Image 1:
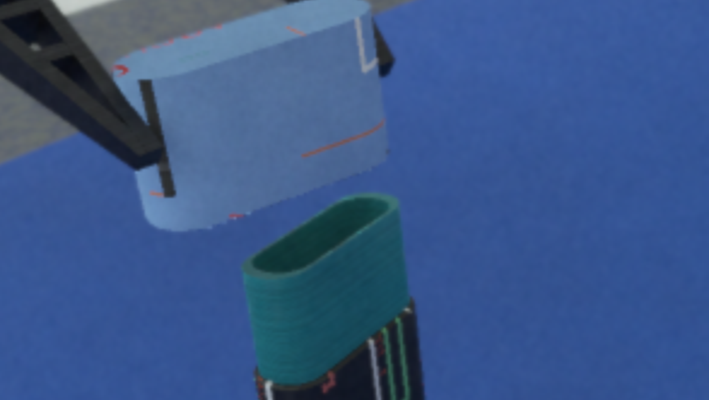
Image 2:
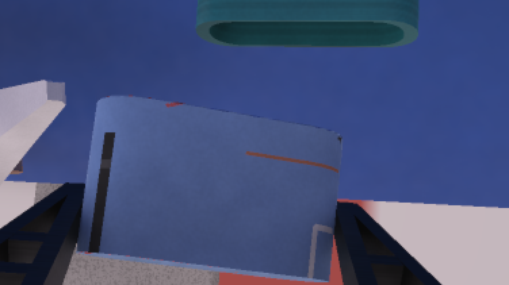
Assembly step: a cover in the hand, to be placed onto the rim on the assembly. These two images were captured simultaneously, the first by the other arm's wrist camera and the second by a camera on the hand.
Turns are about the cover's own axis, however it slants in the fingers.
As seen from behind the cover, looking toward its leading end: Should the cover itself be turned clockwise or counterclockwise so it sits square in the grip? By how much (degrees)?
11.9° counterclockwise
